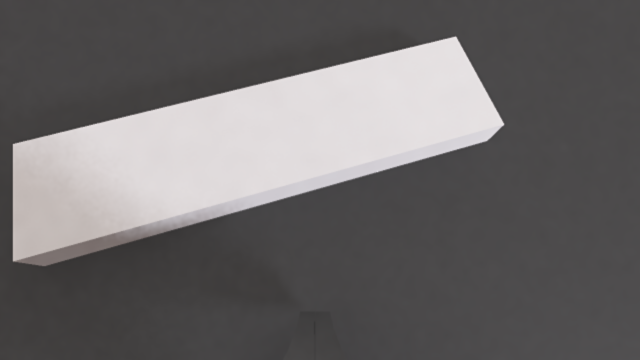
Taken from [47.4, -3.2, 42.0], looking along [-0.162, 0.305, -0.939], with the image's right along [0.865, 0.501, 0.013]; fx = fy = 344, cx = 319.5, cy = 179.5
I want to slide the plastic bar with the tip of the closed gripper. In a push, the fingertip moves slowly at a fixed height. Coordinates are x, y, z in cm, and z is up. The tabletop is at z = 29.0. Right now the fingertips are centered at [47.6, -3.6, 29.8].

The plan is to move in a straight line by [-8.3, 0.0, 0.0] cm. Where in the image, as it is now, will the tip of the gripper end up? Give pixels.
[120, 196]

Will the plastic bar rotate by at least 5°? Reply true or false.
true
